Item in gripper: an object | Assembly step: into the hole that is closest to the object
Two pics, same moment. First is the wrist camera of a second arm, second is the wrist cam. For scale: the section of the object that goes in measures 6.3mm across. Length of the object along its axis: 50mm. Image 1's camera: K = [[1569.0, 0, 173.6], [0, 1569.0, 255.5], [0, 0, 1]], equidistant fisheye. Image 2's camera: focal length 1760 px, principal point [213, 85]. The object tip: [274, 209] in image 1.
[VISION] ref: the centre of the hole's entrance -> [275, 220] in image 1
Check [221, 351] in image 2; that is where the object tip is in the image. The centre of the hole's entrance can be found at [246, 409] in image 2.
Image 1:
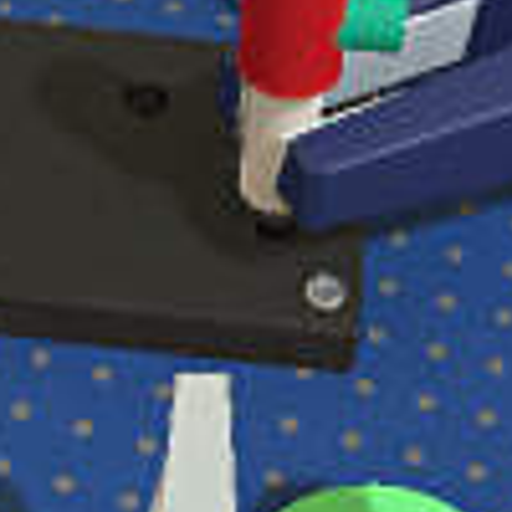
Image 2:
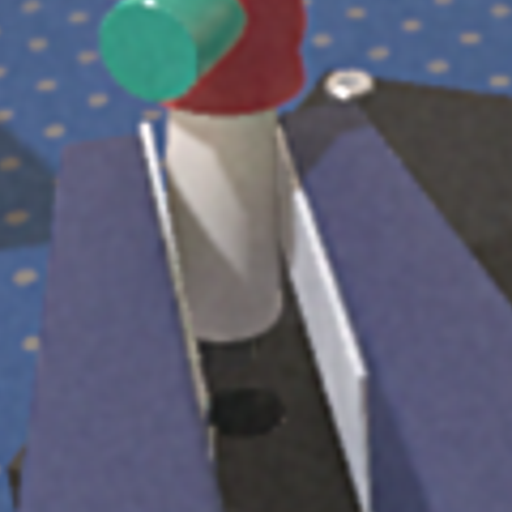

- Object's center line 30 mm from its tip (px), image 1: [291, 46]
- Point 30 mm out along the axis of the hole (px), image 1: [303, 78]
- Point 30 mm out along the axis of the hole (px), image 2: [214, 116]
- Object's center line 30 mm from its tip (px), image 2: [222, 46]
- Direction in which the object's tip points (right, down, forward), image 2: [0.00, 0.88, 0.47]
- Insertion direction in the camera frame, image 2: [0.09, 0.87, 0.48]
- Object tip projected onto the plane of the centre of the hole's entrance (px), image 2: [226, 400]
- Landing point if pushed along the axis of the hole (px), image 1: [270, 232]
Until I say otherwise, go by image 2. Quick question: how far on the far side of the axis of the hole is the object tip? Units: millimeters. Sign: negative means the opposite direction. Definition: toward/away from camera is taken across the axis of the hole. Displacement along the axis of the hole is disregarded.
2
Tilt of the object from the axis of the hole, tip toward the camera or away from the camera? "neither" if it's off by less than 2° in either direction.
neither
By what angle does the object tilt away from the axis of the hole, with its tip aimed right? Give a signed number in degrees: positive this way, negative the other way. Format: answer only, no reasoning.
-6
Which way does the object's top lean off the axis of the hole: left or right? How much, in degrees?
Right, 6°
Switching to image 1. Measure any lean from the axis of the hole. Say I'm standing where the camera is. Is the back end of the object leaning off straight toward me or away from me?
Away
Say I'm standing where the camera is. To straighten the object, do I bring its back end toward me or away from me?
Toward
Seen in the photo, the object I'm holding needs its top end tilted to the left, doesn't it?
No
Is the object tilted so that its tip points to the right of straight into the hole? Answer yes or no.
yes
